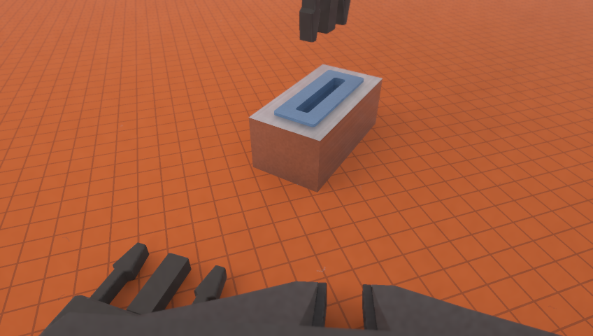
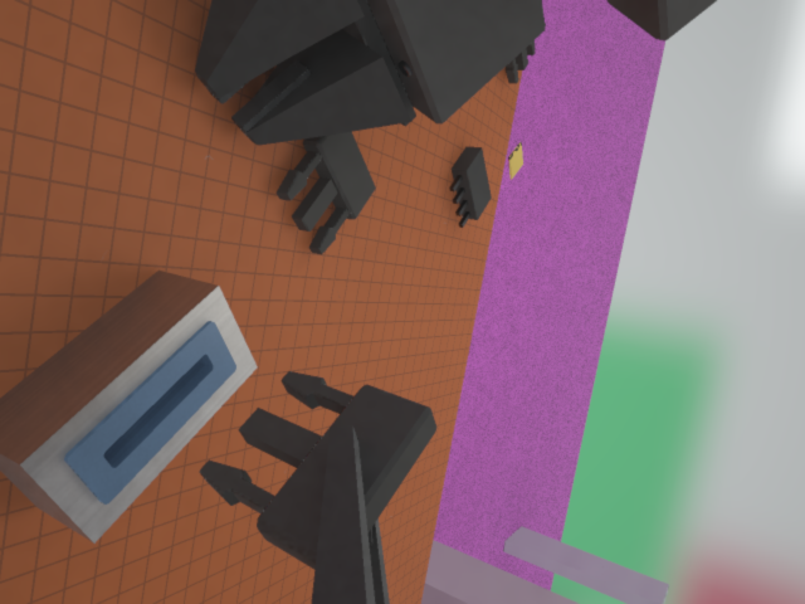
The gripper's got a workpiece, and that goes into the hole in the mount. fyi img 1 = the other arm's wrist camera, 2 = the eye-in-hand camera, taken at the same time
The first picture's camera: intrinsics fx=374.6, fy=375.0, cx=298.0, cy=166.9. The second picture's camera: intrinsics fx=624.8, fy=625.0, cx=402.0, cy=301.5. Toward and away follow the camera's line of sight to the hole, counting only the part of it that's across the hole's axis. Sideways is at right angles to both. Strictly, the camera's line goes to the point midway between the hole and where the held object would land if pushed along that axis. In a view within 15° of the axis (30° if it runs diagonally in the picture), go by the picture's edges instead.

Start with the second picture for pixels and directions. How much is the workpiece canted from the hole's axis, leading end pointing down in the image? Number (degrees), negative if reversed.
-3

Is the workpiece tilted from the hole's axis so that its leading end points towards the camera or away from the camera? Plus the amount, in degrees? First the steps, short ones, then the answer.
If it were straight, the workpiece would be seen about 51° from end-on
It's seen about 48° from end-on
Its tail end leans 51 - 48 = 3° towards the camera, so its leading end points away from the camera
Answer: 3 degrees away

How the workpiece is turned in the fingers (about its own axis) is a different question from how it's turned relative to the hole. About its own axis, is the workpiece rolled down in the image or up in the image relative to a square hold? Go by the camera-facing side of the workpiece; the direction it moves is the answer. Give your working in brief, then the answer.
Across its leading end, its midline runs from (203, 478) to (293, 377)
Square in the fingers, that would run from (202, 475) to (294, 379)
So it's rolled about 3° down in the image
Answer: down

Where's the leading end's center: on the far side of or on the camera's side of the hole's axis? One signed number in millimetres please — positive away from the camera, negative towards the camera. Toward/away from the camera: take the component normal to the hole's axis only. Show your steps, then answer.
The second picture: leading end at (251, 424), hole at (162, 408)
The first picture: leading end at (324, 31), hole at (322, 93)
Let g be the gap along the axis, d the offset away from the second picture's camera, and s the offset downward in the second picture
s ≈ -4.1 mm
In the second picture it looks 19.1 mm out along the axis: 0.69 g + 0.72 d + 0.01 s = 19.1
In the first picture it looks -0.3 mm across the axis (right is positive): -1.0 d + 0.02 s = -0.3
Solving: g = 27.5 mm, d = 0.2 mm
Answer: 0.2

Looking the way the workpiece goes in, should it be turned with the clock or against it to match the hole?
With it

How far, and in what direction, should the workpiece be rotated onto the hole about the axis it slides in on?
3 degrees clockwise

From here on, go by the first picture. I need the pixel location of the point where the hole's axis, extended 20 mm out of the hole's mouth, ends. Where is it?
(324, 46)

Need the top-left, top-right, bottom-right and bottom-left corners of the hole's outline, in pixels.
(294, 109), (334, 77), (346, 80), (307, 113)

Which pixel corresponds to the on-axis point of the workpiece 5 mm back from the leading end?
(326, 16)

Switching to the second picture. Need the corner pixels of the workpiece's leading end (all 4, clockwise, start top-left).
(289, 369), (296, 384), (208, 484), (198, 471)

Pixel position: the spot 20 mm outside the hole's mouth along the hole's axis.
(219, 432)

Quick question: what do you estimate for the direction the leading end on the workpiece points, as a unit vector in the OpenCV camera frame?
[-0.81, -0.22, 0.54]

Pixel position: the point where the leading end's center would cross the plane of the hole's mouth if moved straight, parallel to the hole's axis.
(171, 392)

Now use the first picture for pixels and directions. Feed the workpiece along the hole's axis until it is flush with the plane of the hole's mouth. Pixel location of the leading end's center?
(321, 98)
